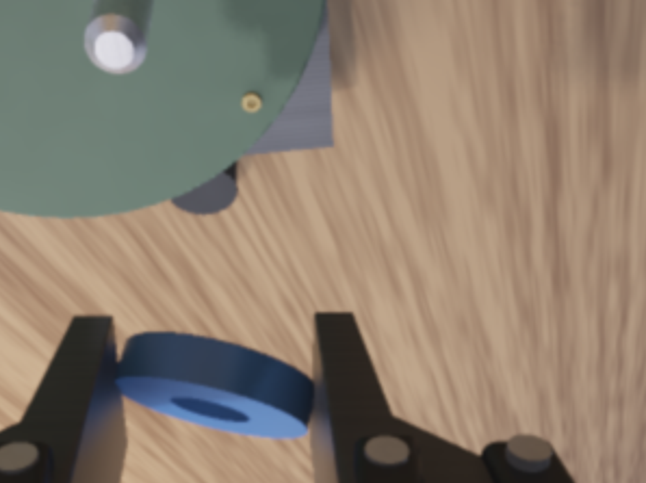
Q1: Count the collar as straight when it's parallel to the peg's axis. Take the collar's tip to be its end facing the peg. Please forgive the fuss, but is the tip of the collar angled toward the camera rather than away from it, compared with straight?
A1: Yes

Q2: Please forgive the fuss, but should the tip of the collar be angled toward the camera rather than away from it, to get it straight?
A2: No

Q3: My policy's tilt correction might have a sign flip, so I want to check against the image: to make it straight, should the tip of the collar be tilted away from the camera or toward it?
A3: The tip should be tilted away from the camera.

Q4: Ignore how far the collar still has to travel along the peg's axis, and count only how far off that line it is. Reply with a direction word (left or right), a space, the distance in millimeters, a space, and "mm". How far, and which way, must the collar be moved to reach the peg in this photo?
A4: left 21.6 mm

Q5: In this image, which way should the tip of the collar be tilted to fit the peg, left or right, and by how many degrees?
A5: Left, 10 degrees

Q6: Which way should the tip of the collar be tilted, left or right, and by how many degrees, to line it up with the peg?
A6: Left, 10 degrees

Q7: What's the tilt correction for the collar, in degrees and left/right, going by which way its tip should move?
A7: 10° left

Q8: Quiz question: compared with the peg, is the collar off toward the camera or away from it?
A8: Away from it

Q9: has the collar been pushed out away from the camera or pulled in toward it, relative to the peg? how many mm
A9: pushed out away from the camera, 22.4 mm
